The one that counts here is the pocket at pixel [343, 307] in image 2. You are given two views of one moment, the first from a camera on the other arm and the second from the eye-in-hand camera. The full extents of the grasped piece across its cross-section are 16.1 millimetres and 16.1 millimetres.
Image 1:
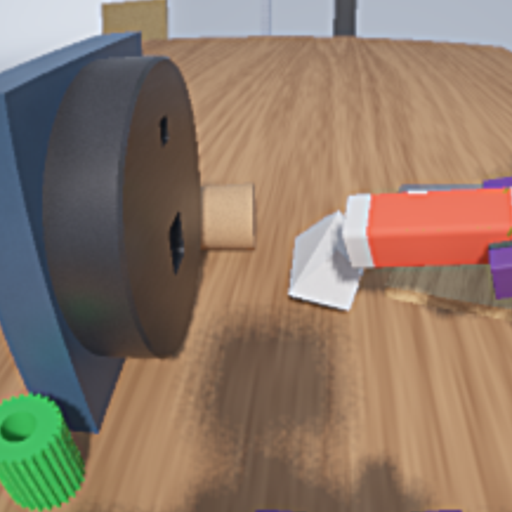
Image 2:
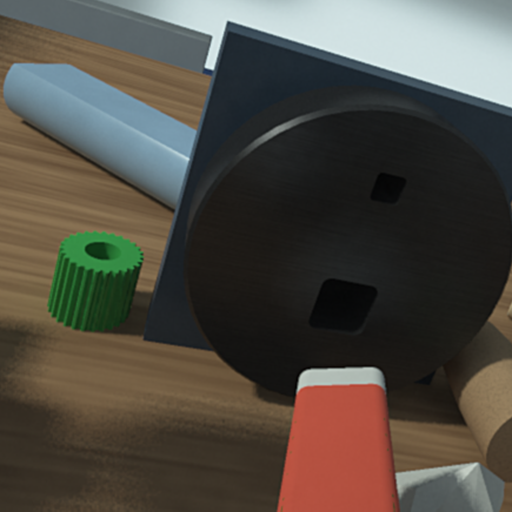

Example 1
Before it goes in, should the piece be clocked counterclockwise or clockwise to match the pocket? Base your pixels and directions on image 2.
clockwise
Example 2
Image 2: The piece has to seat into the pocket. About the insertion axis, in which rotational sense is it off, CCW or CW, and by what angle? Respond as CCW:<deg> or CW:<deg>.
CCW:20
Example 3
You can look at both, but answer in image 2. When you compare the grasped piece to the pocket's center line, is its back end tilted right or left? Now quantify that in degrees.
left, 7°
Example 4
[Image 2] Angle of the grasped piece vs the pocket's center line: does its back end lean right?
no
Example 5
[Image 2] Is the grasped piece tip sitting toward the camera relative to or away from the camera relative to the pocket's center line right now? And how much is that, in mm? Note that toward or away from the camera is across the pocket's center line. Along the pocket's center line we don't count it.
toward, 18.1 mm
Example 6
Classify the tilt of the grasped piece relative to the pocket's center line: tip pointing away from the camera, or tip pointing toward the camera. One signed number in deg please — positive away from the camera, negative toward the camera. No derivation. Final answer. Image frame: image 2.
16
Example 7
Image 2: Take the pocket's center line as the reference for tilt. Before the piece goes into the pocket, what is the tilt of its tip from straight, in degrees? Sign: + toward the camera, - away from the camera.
-16°
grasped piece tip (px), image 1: x=351, y=231
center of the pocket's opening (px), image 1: x=177, y=242
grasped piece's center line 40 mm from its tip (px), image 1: x=492, y=226
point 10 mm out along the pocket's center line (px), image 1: x=206, y=242
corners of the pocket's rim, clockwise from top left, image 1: x=179, y=207, x=185, y=252, x=175, y=279, x=167, y=231
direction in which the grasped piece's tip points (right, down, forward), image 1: [-0.98, 0.04, 0.21]
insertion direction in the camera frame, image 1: [-1.00, 0.01, -0.10]
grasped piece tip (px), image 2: x=342, y=408
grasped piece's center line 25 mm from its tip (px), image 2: x=341, y=495
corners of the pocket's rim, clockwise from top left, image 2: x=324, y=276, x=380, y=287, x=361, y=336, x=306, y=327
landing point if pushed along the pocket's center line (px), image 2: x=305, y=261
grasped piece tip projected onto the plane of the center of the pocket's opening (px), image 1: x=161, y=232
